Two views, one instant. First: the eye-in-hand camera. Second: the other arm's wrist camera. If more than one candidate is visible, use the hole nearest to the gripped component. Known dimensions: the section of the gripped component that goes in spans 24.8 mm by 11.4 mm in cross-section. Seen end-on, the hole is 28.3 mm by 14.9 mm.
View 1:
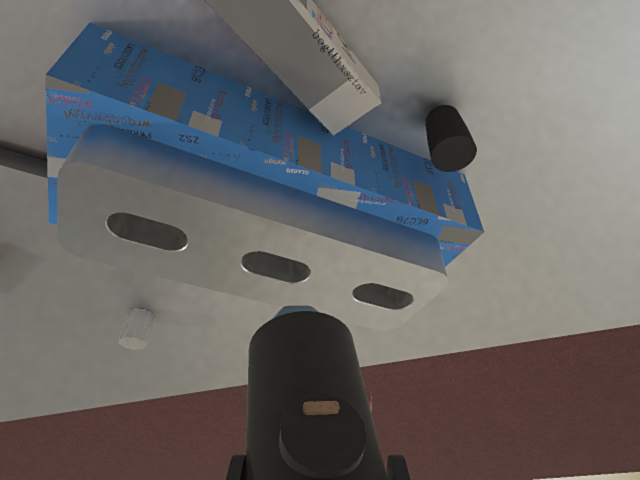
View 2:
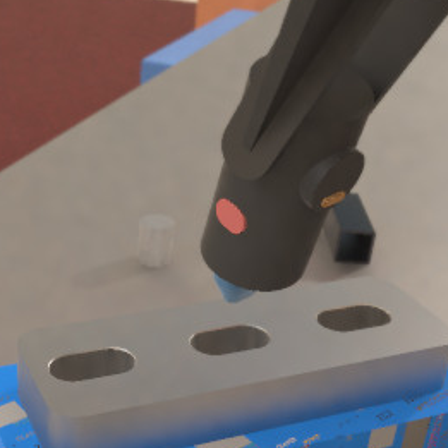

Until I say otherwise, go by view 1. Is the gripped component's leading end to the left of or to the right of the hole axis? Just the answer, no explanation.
right

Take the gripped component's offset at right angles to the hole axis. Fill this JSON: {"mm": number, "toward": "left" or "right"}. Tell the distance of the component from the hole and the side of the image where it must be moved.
{"mm": 8.9, "toward": "left"}

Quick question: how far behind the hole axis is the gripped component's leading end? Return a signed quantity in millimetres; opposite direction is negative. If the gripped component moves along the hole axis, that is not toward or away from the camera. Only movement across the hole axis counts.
-8.8

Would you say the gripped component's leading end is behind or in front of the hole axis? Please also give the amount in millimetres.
8.8 mm in front

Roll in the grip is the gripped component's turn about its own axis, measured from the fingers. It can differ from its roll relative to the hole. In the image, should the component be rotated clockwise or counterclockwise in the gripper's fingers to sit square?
counterclockwise

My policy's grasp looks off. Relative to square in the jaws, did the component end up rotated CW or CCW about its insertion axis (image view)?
CW

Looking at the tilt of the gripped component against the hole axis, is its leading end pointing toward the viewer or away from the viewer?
away

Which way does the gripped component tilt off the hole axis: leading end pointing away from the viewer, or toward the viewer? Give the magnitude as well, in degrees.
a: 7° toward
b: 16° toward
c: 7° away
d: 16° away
d

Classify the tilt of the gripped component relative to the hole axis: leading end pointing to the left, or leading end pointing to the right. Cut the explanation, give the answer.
left

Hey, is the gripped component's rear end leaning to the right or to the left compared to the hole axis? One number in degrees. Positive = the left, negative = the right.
-5

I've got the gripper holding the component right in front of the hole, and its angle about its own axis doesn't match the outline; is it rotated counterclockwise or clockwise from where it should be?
It's rotated 18° counterclockwise from where it should be.

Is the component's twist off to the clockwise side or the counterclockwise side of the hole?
counterclockwise
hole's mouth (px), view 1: (276, 268)
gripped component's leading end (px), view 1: (297, 311)
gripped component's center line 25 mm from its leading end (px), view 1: (304, 369)
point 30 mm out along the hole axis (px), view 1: (270, 336)
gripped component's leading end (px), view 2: (239, 292)
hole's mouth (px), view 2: (230, 339)
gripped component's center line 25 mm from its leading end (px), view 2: (260, 232)
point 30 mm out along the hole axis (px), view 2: (240, 260)
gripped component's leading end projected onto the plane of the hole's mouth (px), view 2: (231, 359)
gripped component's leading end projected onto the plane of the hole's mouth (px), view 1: (300, 255)

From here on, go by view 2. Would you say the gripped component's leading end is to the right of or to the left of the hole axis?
right
